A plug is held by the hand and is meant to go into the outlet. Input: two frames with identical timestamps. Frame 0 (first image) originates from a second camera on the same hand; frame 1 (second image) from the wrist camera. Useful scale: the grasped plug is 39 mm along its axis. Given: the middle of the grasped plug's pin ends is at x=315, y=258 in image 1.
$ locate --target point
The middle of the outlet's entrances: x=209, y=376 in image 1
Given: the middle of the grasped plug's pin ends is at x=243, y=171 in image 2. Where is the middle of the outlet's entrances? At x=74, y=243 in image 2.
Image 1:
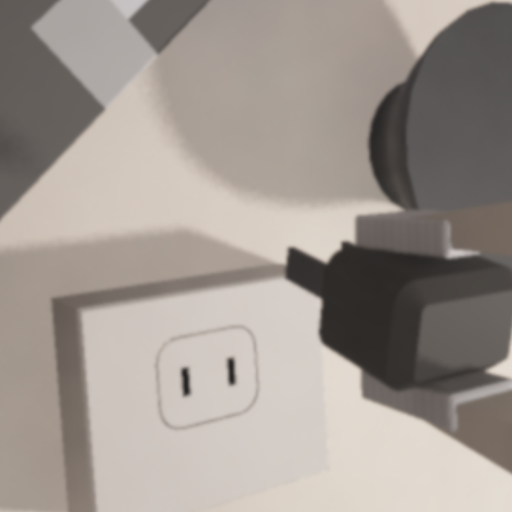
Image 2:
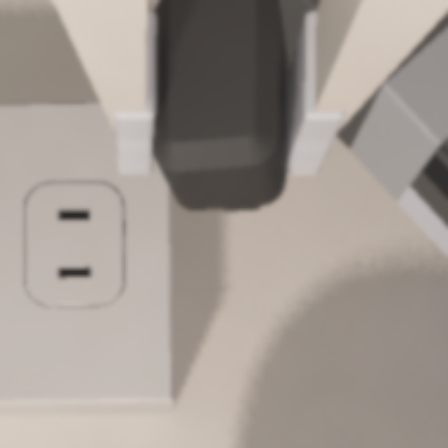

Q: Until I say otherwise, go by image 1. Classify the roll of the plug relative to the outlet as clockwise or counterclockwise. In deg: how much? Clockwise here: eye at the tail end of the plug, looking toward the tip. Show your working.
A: Across its tip, its midline runs from x=313, y=274 to x=316, y=243
Matched to the outlet, that would run from x=314, y=274 to x=316, y=243
So it's rolled about 1° clockwise
Final answer: 1° clockwise

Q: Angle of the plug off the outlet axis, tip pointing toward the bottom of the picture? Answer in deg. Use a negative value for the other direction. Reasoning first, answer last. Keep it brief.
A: Tip at x=315, y=258
30 mm back along its center line: x=426, y=313
If it were straight, that would be at x=428, y=274
The difference has a component of 36.7 px toward the bottom of the picture
At about 6.23 px/mm, that's 36.7 / 6.23 = 5.9 mm
Its tail end leans asin(5.9 / 30) = 11° that way, so its tip points toward the top of the picture
Final answer: -11

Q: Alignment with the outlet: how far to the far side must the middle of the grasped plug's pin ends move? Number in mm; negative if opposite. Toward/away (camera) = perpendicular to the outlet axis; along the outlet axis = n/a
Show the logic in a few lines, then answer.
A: Image 1: tip at x=315, y=258, outlet at x=209, y=376
Image 2: tip at x=243, y=171, outlet at x=74, y=243
Let g be the gap along the axis, d the offset away from image 1's camera, and s the offset downward in image 1
s ≈ -30.5 mm
In image 1 it looks 9.8 mm out along the axis: 0.53 g + 0.84 d + 0.13 s = 9.8
In image 2 it looks 5.6 mm out along the axis: 0.3 g - 0.78 d + 0.55 s = 5.6
Solving: g = 44.4 mm, d = -11.6 mm
Final answer: 11.6

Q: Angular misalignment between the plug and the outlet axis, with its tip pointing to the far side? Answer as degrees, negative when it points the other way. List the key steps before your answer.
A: If it were straight, the plug would be seen about 37° from end-on
It's seen about 41° from end-on
Its tail end leans 41 - 37 = 4° to the far side, so its tip points to the near side
Final answer: -4
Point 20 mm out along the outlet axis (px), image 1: x=252, y=396
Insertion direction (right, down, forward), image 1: [-0.49, -0.02, 0.87]
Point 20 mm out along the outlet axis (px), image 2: x=67, y=212
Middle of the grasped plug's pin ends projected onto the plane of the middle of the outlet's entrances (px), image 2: x=222, y=248
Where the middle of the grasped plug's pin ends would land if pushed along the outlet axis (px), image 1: x=205, y=242

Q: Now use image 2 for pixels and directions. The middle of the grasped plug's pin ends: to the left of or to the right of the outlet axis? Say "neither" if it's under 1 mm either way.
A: Right

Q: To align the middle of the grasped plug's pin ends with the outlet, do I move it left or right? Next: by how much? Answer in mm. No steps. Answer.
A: 32.6 mm left

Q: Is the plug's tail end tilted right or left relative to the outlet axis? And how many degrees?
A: 12° left

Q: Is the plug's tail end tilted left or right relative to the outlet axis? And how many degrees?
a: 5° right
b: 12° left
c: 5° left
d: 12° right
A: b
